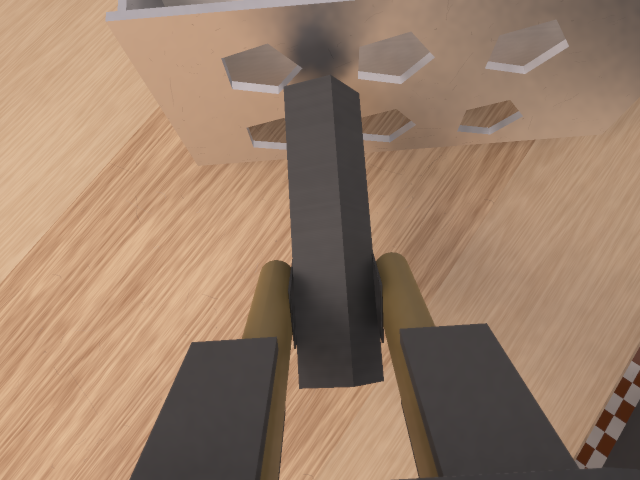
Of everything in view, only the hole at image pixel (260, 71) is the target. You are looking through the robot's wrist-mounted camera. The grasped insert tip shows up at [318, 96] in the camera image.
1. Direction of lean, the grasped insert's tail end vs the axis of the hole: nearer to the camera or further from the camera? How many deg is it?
further, 5 degrees
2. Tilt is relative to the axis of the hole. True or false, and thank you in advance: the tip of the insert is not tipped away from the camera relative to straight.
True
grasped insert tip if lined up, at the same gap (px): [261, 89]
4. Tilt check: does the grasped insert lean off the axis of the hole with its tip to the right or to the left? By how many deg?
0 degrees
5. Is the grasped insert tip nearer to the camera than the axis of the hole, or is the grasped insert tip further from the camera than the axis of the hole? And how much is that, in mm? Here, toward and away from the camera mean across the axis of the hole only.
further, 6.2 mm
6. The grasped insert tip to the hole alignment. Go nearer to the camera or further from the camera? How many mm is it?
nearer, 6.2 mm
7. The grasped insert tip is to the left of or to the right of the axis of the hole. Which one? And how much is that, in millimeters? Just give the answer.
right, 22.4 mm
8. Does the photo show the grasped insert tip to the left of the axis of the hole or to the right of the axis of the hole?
right
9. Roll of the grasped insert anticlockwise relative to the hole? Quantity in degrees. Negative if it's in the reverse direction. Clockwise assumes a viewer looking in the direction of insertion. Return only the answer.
0
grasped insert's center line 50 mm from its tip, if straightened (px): [327, 213]
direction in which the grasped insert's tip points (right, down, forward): [-0.06, -0.98, 0.21]
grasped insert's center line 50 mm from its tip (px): [326, 216]
